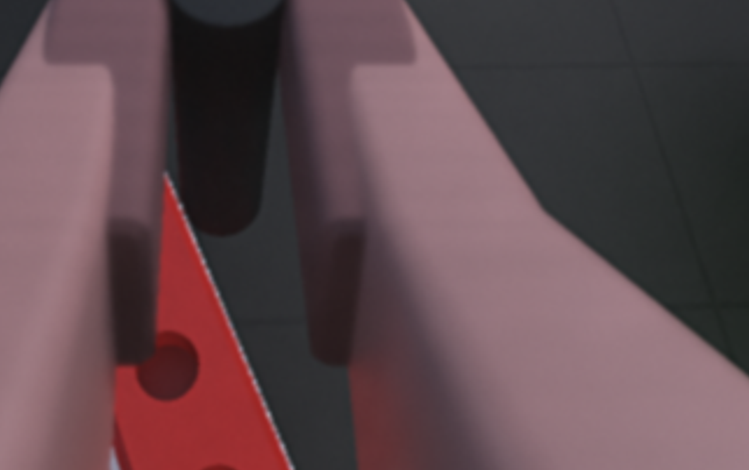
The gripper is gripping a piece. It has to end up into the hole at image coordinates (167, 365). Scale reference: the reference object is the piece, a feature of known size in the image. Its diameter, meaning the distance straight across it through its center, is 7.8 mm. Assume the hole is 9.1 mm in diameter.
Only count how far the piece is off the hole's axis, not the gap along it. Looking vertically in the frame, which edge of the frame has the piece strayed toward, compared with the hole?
The top edge

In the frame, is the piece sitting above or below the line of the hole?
Above

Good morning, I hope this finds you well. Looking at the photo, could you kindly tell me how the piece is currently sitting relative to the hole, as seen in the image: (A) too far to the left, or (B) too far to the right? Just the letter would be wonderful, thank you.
B

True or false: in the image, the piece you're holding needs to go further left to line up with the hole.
True
